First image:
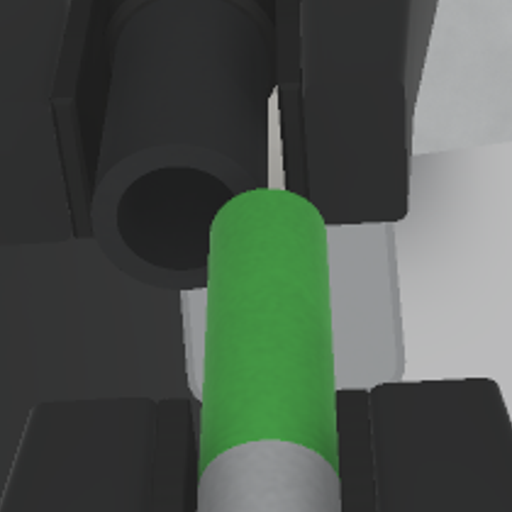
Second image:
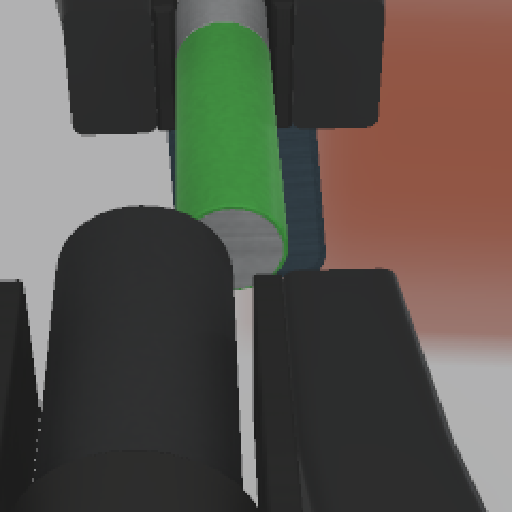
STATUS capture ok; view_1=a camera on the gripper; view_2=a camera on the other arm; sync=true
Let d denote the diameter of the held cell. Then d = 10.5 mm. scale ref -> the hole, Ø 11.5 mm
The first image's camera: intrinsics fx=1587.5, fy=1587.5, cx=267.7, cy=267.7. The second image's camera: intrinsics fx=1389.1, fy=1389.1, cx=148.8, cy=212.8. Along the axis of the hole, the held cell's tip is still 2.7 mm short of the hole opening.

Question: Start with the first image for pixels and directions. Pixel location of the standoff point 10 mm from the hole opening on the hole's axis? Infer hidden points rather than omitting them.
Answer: (174, 285)

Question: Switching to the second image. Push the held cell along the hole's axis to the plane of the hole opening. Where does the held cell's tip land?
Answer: (233, 269)

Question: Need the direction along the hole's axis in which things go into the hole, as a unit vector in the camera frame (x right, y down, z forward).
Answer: [-0.02, 0.62, -0.79]

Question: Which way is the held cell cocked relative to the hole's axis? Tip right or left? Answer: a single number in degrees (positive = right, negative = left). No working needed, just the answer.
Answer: 0

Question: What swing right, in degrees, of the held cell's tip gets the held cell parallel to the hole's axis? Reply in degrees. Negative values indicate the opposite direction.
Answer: 0

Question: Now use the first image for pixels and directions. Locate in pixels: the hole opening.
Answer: (179, 219)

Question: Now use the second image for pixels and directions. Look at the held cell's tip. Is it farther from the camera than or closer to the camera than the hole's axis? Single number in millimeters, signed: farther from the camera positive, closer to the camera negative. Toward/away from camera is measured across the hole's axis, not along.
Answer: -0.6

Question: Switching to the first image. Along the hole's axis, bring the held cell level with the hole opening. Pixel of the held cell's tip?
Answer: (268, 217)

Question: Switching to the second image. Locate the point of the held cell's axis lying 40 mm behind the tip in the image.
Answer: (221, 29)

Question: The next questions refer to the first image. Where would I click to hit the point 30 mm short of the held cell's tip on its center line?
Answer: (269, 465)

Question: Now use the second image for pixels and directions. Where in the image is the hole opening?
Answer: (144, 274)

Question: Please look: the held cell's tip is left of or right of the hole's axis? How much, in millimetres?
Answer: Right, 8.1 mm

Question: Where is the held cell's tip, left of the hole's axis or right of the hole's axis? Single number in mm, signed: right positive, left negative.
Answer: +8.1

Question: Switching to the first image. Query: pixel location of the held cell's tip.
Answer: (268, 234)

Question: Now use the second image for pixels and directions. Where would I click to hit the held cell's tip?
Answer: (232, 250)

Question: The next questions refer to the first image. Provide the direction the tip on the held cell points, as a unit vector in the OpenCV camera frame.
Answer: [0.00, -0.59, 0.81]
